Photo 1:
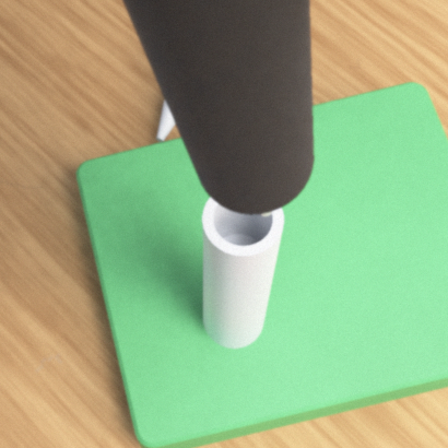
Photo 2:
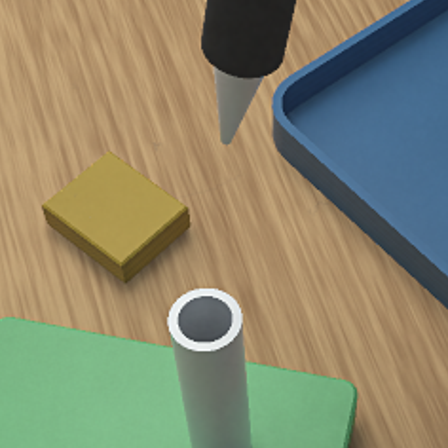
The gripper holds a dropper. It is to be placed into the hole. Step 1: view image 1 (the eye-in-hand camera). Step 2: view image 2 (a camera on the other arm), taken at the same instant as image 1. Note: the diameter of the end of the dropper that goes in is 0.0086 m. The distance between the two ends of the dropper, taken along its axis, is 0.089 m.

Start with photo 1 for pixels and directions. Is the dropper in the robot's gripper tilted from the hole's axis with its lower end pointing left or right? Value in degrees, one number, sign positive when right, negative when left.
6
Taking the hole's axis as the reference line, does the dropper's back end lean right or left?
Left
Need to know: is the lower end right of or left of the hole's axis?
Right
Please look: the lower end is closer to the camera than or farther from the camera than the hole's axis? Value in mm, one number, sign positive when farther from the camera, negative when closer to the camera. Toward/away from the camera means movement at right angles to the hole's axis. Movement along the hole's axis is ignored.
-13.2
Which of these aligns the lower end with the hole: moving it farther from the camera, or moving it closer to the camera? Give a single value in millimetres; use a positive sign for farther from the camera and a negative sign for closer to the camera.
13.2
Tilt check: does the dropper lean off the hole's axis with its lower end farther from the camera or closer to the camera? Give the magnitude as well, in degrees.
9° farther
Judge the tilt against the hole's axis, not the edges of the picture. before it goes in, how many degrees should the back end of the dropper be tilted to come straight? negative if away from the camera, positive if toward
-9°
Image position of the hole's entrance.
x=242, y=218
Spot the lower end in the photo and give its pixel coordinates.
x=265, y=209
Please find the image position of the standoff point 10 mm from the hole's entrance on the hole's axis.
x=245, y=192
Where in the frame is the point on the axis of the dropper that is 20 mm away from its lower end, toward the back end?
x=253, y=155
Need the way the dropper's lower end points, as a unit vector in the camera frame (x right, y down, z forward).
[0.23, 0.23, 0.95]
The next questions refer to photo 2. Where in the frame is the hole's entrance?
x=205, y=319
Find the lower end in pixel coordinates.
x=226, y=140
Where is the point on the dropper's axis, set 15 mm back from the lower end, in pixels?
x=238, y=69
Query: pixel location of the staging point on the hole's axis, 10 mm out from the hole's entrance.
x=201, y=288
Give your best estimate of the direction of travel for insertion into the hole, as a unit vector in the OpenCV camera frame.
[-0.05, 0.52, 0.85]
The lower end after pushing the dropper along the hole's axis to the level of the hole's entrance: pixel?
x=235, y=260
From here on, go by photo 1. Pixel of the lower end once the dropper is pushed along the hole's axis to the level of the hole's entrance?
x=252, y=297
